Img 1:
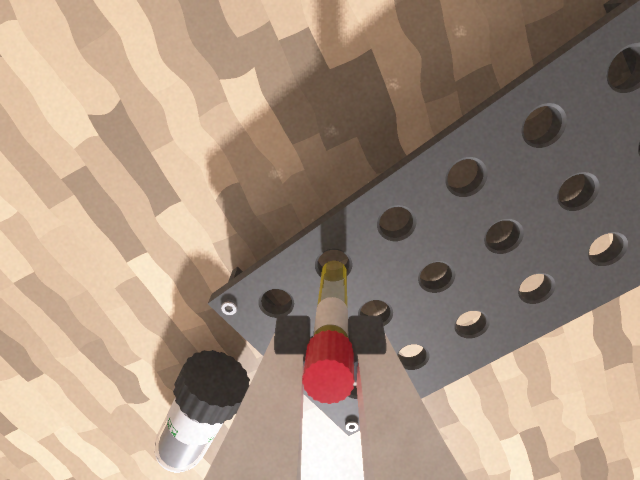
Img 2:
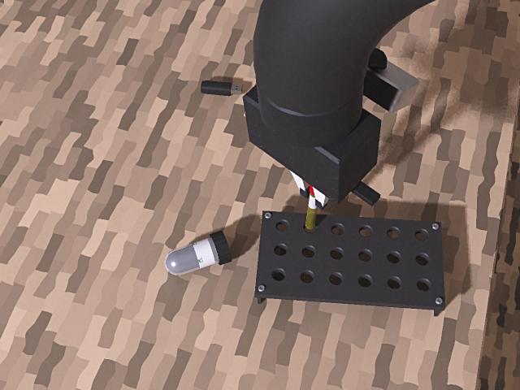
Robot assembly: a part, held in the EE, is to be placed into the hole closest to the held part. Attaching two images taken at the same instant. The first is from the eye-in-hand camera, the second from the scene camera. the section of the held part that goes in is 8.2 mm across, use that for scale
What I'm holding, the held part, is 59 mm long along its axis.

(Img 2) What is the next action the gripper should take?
Swing the part's tail end 2.5° left and 8.8° towards the camera, pivoting on its tip. Then push it straight in.
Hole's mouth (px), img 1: (333, 265)
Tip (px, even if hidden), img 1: (334, 271)
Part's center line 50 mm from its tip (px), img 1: (329, 355)
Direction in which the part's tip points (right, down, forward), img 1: [0.05, -0.30, 0.95]
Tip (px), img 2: (309, 226)
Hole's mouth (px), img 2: (310, 227)
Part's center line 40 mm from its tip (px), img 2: (314, 196)
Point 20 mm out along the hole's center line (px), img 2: (311, 215)
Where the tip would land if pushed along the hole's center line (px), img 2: (309, 227)
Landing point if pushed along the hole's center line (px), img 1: (334, 267)
